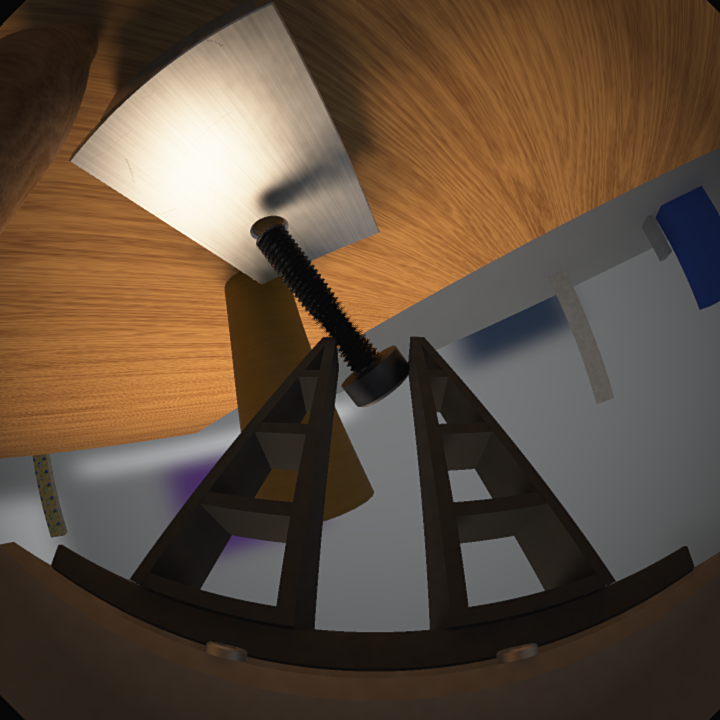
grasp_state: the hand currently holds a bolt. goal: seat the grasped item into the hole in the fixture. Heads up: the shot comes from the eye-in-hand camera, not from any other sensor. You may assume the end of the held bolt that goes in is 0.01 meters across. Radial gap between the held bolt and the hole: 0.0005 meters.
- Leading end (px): (269, 234)
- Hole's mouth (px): (269, 228)
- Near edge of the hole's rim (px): (267, 217)
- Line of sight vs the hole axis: 50°
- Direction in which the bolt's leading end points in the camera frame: [-0.60, -0.79, -0.14]
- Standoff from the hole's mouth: 8.5 mm
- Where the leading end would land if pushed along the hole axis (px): (265, 213)
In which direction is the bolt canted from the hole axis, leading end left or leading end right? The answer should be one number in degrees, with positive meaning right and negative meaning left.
-23
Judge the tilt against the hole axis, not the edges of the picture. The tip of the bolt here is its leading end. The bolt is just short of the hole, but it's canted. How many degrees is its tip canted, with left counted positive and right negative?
+23°
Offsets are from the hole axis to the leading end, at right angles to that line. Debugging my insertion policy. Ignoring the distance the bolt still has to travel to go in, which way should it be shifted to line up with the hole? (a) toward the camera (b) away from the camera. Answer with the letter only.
b
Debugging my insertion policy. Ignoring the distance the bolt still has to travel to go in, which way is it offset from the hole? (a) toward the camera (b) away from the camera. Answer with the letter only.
a
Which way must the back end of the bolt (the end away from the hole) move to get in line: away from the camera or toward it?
Toward it
